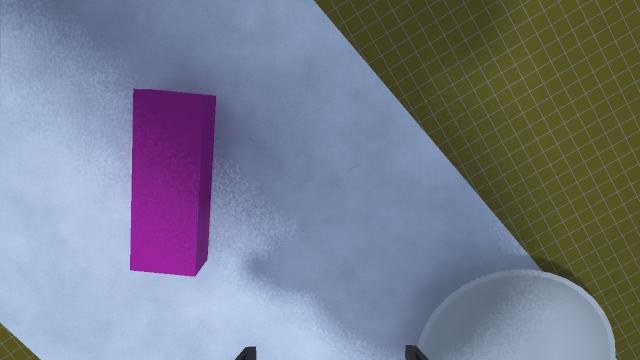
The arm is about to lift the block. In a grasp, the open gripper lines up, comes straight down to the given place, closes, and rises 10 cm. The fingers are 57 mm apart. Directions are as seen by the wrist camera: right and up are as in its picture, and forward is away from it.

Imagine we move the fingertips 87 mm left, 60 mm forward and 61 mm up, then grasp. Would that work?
No
